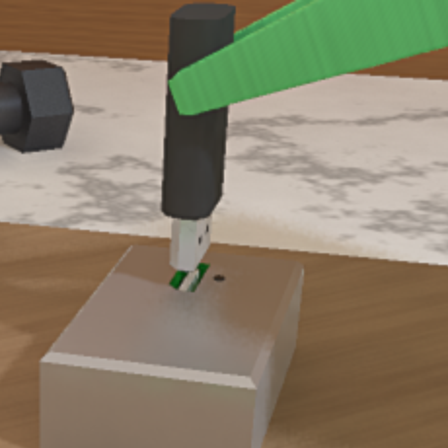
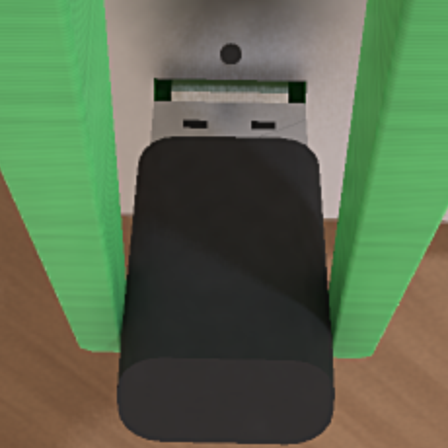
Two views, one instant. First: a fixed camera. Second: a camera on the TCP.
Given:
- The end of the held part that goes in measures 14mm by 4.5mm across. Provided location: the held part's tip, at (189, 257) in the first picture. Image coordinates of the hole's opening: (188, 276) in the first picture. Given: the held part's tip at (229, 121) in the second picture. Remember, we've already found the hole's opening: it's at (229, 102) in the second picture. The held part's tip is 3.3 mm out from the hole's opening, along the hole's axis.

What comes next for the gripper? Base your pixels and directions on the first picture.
It's lined up and straight, so slide it straight in.
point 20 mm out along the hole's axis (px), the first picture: (195, 159)
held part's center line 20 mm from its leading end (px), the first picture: (195, 139)
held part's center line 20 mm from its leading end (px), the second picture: (227, 246)
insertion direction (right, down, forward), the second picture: [0.04, -0.65, 0.76]
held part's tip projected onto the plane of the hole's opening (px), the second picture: (229, 104)
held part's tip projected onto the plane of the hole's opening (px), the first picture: (187, 275)
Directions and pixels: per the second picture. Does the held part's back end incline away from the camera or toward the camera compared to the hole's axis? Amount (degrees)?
0 degrees
